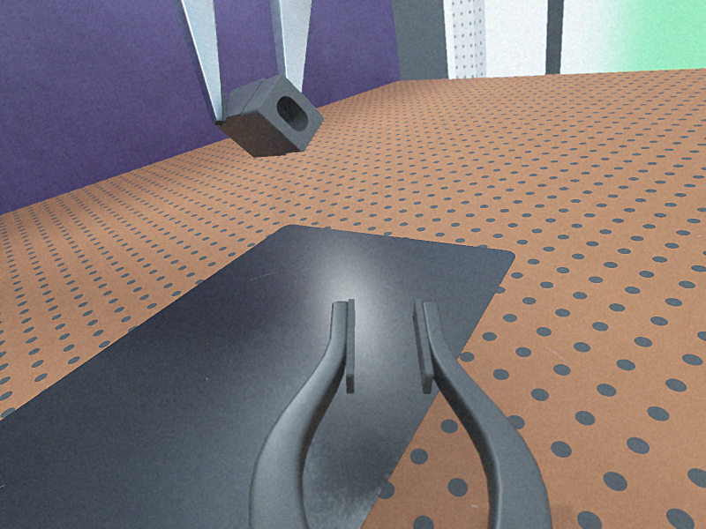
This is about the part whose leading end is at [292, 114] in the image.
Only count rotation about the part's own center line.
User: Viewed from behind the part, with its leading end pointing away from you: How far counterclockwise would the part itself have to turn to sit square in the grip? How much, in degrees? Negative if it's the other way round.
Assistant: -32
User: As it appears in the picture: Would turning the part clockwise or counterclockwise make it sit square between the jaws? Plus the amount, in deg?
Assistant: Counterclockwise, 32 degrees
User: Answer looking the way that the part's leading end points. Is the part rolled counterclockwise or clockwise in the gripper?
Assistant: Counterclockwise
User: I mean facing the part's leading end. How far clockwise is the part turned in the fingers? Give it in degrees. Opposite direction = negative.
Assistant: 32
